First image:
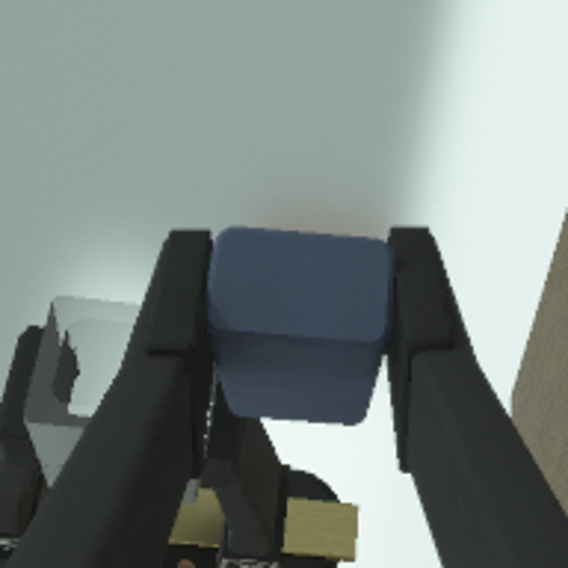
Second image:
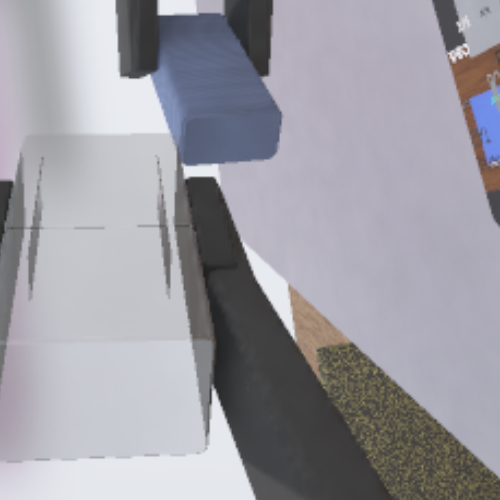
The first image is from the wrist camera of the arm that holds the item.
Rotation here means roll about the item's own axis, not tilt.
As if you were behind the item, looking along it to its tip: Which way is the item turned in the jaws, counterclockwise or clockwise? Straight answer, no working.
Clockwise

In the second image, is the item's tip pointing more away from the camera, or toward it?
Toward

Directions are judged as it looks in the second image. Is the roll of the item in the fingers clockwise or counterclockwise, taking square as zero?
Counterclockwise

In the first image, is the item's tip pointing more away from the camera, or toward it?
Away
